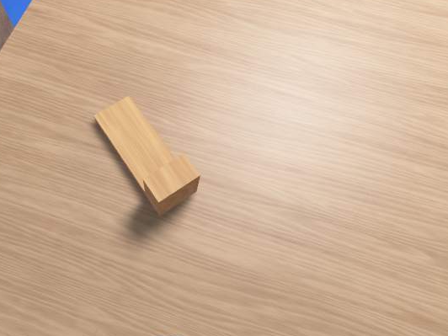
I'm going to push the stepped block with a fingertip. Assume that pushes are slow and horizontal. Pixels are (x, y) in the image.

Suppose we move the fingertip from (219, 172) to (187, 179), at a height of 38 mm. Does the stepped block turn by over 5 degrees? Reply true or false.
true
